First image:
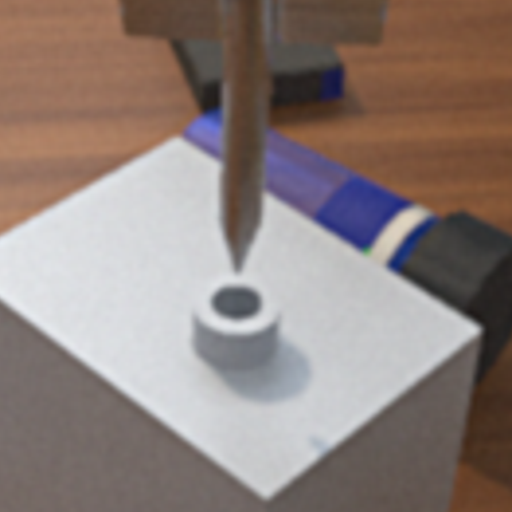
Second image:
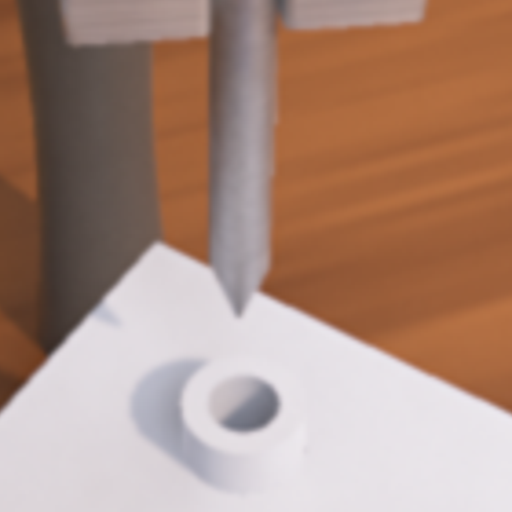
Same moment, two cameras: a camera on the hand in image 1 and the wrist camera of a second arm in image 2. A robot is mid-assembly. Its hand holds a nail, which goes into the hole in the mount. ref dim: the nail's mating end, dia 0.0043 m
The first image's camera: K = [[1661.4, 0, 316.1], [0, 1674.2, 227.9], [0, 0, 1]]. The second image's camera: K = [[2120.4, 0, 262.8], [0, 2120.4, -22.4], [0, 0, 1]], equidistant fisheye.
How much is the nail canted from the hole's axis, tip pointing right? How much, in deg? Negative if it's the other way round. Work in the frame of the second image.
-0.6
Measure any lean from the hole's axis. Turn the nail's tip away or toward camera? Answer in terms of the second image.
toward
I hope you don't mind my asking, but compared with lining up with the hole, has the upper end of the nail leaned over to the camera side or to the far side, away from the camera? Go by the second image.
Camera side
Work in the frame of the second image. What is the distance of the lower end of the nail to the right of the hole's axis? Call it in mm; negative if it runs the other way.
-0.4
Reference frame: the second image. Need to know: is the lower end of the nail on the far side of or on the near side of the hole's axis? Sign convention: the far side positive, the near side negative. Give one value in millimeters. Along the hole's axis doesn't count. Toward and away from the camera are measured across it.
+3.1
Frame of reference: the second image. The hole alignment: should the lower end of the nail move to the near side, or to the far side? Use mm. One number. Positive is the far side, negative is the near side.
-3.1
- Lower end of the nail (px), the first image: (237, 272)
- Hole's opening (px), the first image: (236, 302)
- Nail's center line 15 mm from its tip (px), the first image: (244, 145)
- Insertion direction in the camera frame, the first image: [-0.07, 0.77, 0.64]
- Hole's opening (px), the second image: (243, 403)
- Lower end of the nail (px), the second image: (238, 314)
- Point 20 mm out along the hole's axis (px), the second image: (244, 223)
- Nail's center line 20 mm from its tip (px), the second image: (242, 132)
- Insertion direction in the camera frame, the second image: [-0.01, 0.75, 0.66]
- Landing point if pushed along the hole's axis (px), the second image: (238, 371)
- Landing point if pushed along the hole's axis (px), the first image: (234, 322)
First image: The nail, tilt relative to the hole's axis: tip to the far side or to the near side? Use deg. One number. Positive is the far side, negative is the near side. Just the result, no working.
-3.0
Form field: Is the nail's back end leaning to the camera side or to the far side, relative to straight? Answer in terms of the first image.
The back end leans 3.0° to the far side.
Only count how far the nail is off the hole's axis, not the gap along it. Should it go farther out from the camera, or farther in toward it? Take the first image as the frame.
Farther out from the camera, 3.1 mm.
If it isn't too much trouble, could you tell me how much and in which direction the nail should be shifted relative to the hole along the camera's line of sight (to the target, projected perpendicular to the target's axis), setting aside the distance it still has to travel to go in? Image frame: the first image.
3.1 mm away from the camera
